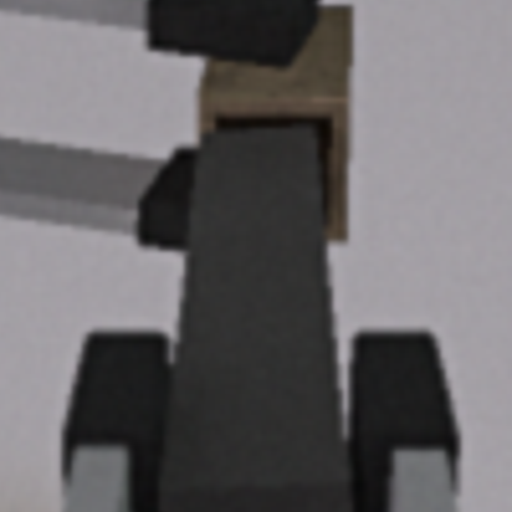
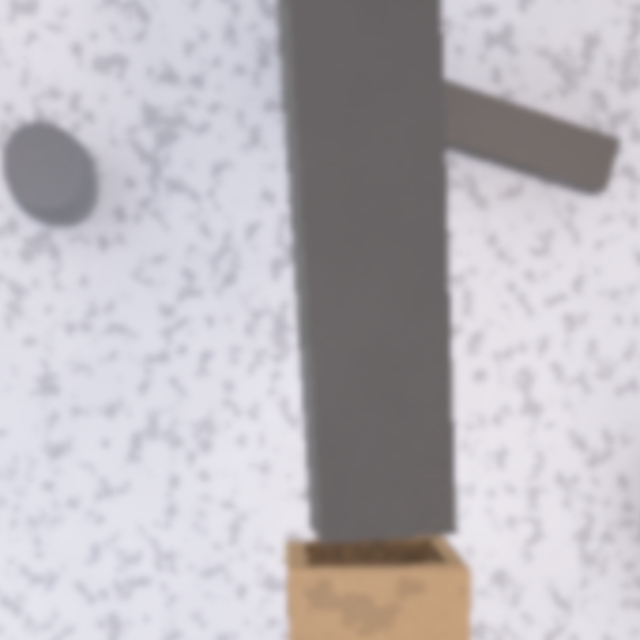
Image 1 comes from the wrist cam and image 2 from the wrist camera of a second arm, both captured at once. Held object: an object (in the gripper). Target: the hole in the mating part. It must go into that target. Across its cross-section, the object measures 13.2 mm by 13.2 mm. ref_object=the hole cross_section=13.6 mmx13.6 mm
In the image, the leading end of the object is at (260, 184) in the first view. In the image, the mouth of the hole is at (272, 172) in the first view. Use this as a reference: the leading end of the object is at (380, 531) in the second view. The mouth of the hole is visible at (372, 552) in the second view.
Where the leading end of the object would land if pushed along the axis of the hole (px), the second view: (380, 554)
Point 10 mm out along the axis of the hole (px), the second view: (371, 452)
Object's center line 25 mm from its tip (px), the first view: (260, 258)
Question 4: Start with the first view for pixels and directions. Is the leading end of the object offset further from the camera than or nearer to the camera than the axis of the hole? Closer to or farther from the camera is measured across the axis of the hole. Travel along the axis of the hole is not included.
Further
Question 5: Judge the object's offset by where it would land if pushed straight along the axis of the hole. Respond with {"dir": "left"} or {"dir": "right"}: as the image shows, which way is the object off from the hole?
{"dir": "left"}
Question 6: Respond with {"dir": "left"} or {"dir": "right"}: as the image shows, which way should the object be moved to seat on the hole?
{"dir": "right"}
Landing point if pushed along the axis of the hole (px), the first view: (261, 178)
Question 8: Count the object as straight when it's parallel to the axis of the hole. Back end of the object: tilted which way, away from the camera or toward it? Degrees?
Toward the camera, 2.3°
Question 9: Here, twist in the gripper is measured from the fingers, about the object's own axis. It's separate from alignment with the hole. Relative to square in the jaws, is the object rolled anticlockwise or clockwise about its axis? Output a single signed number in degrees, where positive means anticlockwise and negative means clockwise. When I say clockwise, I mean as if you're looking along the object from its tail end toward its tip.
+3.4
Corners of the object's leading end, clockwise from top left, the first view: (199, 132), (314, 125), (319, 235), (208, 241)
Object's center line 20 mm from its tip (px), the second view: (370, 321)
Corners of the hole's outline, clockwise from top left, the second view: (304, 542), (430, 539), (447, 563), (307, 566)
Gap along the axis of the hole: 2.3 mm
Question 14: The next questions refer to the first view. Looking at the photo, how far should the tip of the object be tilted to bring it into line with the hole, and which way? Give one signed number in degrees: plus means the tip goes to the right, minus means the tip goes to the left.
2.8°
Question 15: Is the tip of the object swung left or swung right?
It's swung left.
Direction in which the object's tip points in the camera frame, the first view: [0.00, -0.48, 0.88]
